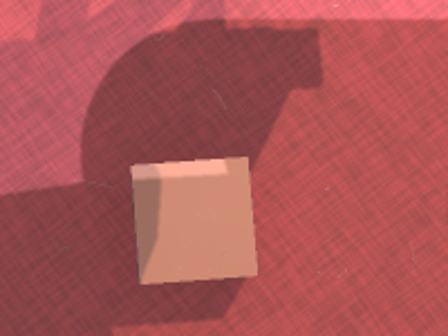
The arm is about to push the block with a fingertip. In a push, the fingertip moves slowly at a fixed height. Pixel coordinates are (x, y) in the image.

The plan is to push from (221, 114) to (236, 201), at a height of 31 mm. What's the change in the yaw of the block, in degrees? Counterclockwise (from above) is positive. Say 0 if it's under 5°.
-25
